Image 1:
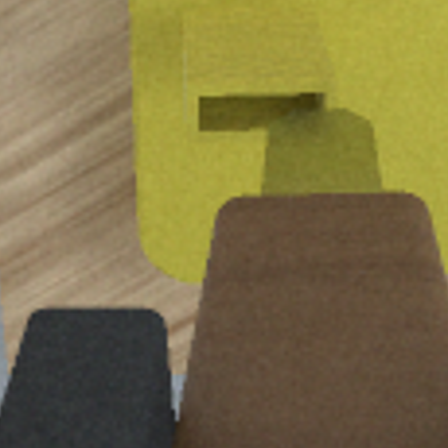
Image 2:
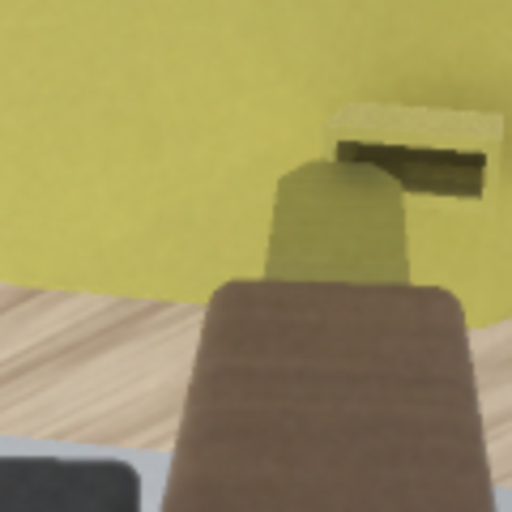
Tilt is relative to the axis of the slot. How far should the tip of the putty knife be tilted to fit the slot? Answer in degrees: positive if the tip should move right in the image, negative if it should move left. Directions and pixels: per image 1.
-4°
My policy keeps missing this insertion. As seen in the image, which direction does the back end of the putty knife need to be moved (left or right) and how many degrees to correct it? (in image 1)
Right, 4 degrees
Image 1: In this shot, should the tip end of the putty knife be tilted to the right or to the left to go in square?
It should be tilted to the left.
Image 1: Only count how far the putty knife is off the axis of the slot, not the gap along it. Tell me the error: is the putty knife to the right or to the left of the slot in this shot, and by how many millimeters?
To the right, 7.3 millimeters
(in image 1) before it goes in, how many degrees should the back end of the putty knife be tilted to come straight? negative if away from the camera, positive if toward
-10°
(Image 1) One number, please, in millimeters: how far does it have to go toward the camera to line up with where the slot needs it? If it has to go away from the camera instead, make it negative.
+1.5 mm
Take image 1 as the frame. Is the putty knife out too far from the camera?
Yes
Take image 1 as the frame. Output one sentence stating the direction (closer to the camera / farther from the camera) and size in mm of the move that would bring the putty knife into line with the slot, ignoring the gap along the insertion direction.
Move it 1.5 mm closer to the camera.
